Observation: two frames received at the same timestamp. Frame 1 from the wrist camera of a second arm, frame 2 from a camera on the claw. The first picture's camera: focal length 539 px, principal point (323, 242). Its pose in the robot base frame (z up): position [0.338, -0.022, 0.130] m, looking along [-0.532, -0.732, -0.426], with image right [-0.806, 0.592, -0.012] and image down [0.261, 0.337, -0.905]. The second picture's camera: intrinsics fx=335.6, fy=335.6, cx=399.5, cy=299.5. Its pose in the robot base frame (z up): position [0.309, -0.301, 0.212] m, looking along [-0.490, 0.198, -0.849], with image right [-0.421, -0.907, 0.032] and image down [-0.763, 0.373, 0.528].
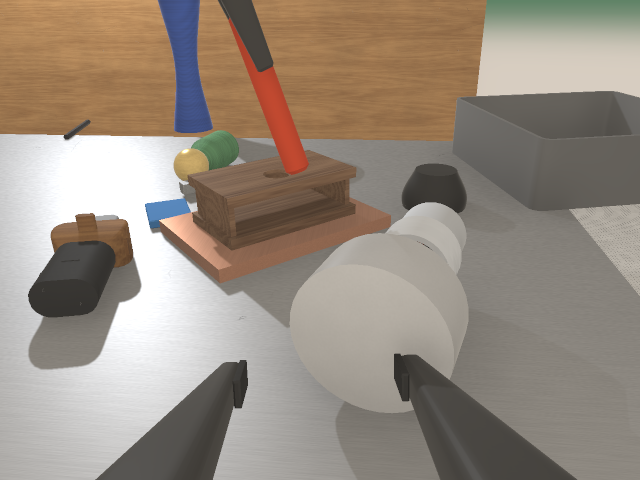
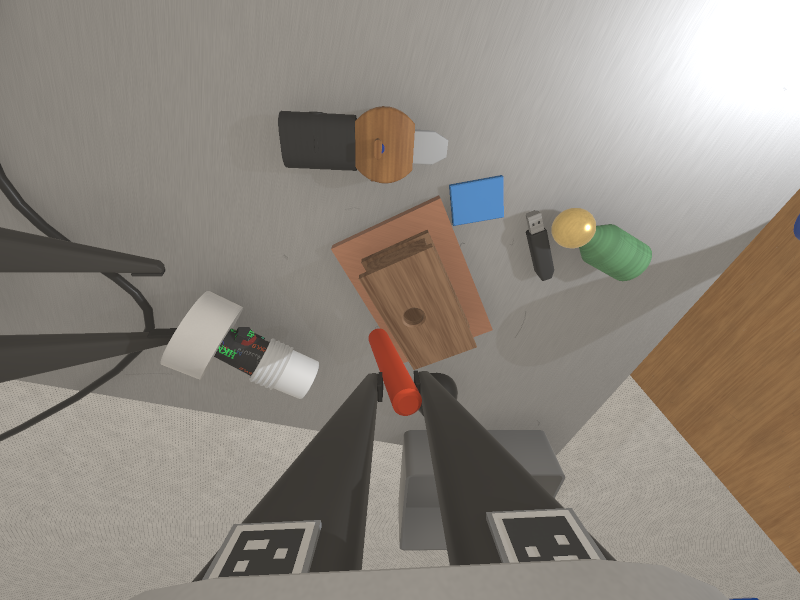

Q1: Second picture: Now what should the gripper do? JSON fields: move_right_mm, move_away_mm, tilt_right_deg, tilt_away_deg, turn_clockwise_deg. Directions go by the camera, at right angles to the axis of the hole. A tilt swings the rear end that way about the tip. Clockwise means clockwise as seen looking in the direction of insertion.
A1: {"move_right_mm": 22.7, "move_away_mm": -8.0, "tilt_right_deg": -11, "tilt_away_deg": 17, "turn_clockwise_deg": 0}

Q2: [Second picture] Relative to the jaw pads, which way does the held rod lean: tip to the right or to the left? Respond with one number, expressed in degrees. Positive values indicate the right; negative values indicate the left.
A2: -11
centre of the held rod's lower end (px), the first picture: (298, 171)
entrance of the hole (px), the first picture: (277, 173)
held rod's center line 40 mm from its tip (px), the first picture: (269, 93)
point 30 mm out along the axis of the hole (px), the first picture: (274, 118)
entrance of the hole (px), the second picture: (413, 317)
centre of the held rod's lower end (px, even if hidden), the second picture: (377, 336)
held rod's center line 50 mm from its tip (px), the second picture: (394, 373)
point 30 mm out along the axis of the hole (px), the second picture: (417, 349)
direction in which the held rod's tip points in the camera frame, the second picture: [-0.22, -0.24, 0.95]
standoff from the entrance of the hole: 7.6 mm
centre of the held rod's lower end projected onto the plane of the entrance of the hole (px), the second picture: (378, 329)
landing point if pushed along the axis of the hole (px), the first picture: (299, 186)
